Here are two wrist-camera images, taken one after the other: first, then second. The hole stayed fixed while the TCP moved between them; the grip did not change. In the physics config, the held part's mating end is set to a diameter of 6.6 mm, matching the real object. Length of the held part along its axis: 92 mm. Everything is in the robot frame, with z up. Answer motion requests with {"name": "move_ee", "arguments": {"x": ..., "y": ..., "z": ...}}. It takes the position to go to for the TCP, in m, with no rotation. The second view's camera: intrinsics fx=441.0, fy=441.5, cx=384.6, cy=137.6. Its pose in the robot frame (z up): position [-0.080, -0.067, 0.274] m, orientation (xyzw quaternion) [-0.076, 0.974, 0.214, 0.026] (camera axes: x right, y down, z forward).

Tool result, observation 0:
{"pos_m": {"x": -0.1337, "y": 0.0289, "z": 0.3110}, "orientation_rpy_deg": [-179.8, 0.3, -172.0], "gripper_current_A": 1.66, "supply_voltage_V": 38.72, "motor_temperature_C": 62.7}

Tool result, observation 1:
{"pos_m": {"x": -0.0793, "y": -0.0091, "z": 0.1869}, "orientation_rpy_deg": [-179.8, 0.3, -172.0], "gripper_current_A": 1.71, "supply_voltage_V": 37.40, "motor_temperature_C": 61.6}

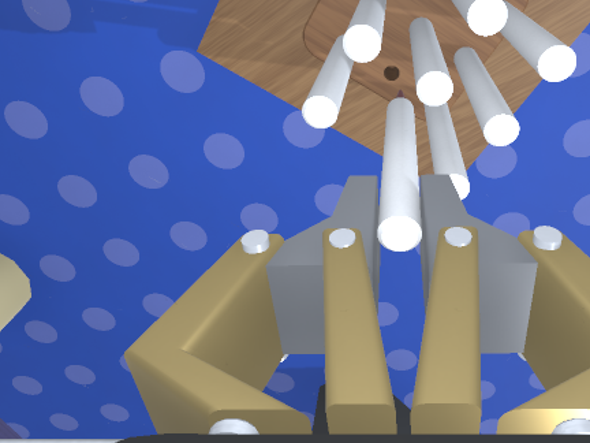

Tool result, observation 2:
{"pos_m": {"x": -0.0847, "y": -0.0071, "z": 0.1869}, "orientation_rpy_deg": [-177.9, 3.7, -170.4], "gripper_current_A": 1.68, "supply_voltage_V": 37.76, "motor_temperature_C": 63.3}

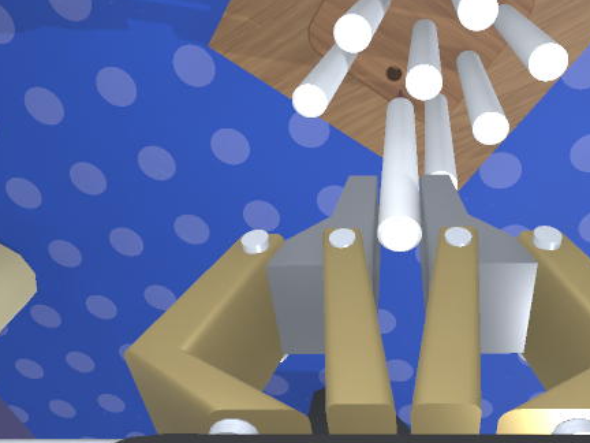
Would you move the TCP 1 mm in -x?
{"name": "move_ee", "arguments": {"x": -0.0857, "y": -0.0071, "z": 0.1869}}
